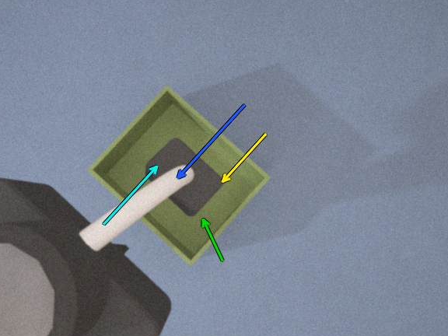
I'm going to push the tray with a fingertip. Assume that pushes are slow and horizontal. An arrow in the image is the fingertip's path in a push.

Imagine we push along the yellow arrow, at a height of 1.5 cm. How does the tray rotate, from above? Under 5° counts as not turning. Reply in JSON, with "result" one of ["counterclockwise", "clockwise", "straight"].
{"result": "clockwise"}
